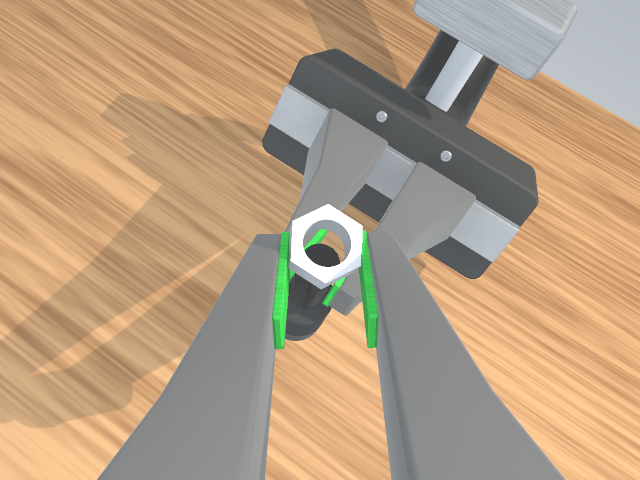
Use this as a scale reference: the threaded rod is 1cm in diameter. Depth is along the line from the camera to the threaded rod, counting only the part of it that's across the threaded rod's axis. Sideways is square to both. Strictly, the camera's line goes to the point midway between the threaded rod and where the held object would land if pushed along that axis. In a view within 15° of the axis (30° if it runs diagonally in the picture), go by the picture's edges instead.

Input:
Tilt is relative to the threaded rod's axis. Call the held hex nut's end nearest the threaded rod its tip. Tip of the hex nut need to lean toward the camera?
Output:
Yes
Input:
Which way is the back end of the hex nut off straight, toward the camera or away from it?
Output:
Toward the camera, by 6°.
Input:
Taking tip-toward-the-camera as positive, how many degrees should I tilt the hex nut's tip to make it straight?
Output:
6 degrees
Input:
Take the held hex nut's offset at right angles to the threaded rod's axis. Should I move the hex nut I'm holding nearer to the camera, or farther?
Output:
I should move it nearer.
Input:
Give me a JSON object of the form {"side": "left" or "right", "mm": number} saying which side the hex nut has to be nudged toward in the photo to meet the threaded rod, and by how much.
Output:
{"side": "right", "mm": 0.7}
